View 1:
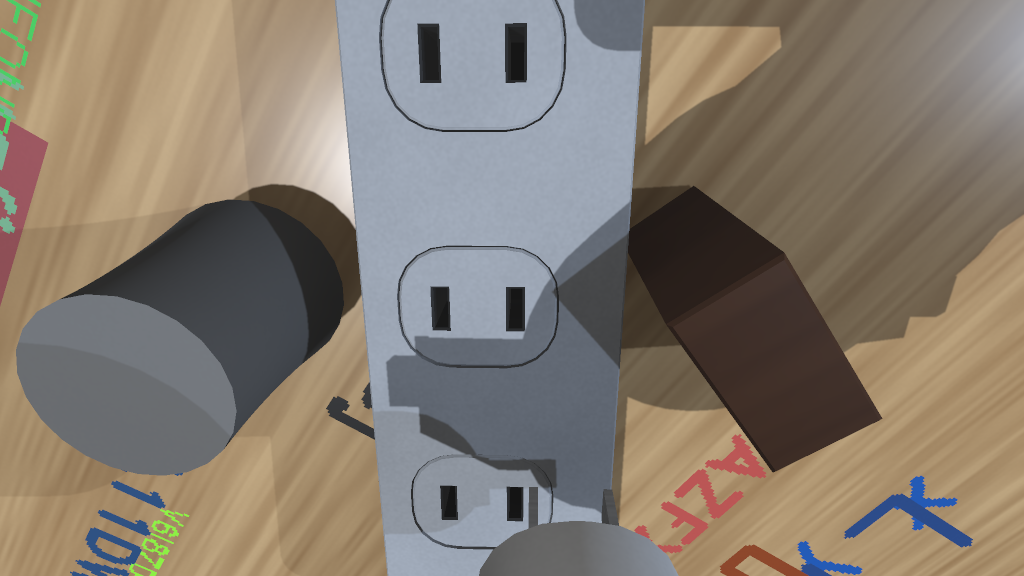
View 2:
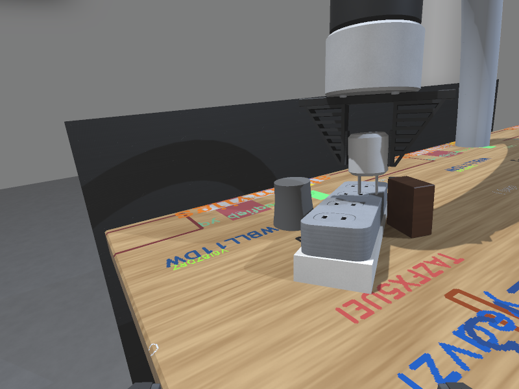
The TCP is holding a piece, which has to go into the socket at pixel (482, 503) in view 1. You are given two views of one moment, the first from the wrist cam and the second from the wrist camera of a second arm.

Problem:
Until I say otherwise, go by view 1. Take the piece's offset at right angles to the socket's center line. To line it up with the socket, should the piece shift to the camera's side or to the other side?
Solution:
the other side
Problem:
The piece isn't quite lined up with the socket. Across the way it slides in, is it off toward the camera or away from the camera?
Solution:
toward
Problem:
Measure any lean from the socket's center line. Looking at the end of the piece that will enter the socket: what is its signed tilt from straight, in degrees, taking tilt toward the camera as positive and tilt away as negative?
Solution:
2.6°
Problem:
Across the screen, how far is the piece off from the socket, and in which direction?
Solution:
16.0 mm to the right
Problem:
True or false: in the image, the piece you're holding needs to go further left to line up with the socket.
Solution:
True
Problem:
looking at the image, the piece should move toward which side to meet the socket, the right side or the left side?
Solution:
the left side
